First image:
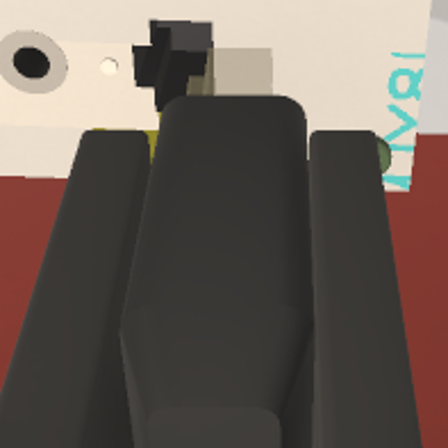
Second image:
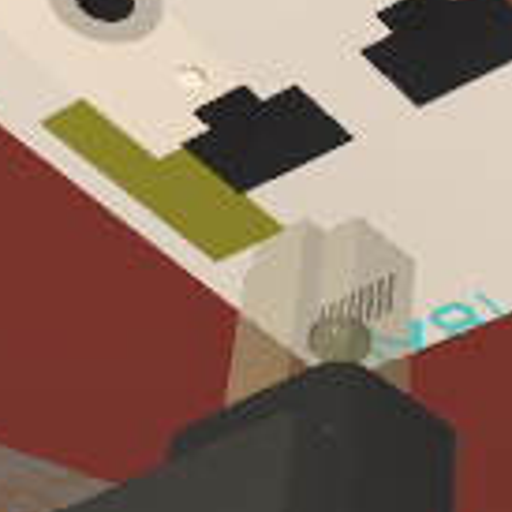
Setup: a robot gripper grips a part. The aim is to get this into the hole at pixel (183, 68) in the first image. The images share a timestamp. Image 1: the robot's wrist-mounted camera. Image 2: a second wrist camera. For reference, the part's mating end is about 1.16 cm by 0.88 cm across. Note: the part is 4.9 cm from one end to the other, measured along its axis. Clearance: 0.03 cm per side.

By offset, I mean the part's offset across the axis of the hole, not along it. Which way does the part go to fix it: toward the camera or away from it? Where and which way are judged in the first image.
Away from the camera, 3 mm.
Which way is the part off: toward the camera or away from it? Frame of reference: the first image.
Toward the camera, 3 mm.
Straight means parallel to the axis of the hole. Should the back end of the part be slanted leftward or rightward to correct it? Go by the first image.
It should be slanted leftward.
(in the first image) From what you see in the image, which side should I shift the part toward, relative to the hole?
The left
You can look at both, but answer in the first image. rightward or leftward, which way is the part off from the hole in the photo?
rightward
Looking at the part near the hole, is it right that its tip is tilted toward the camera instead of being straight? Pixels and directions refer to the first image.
No
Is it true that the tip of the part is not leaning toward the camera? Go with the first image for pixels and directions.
Yes
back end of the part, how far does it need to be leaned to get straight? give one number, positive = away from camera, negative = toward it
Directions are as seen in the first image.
+2.0°
